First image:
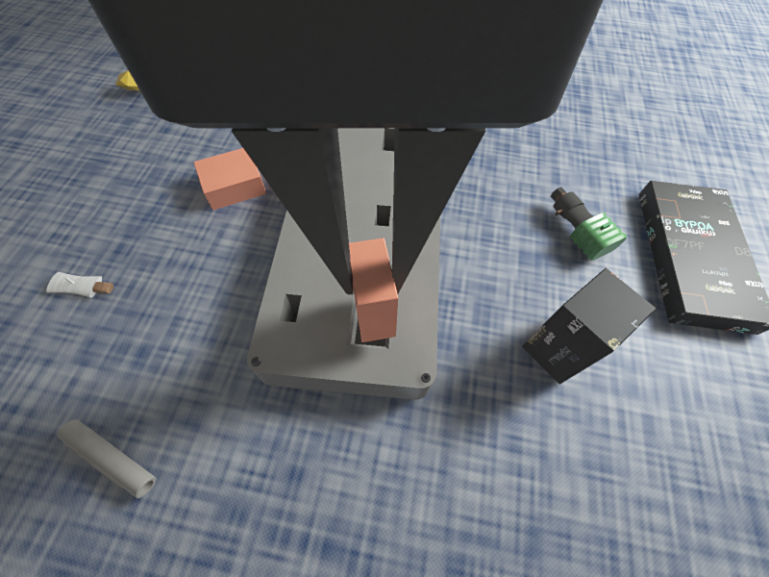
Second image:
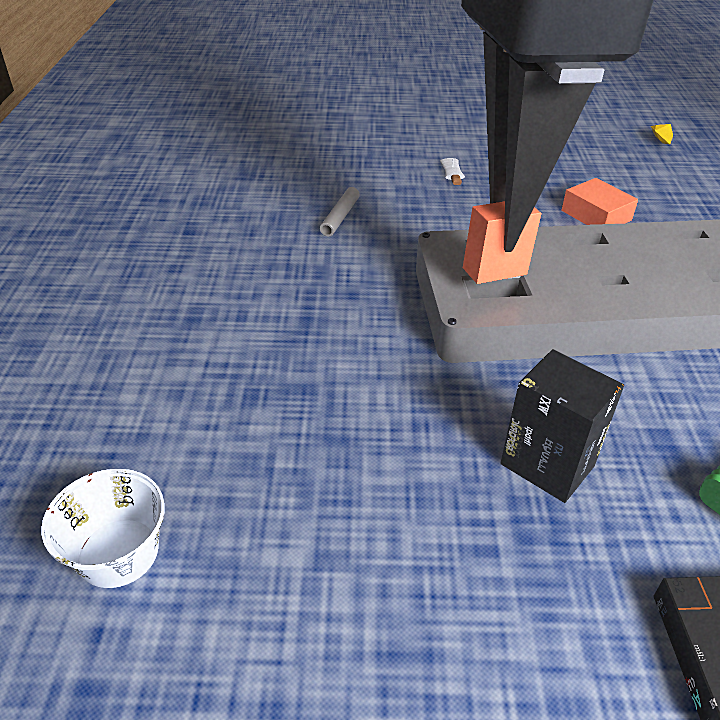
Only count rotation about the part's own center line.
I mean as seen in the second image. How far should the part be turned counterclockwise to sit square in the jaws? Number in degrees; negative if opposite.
-10
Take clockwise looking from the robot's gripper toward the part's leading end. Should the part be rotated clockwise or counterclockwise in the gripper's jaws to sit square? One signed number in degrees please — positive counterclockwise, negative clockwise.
-10
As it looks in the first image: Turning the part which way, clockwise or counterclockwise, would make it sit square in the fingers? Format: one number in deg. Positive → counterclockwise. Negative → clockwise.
-10
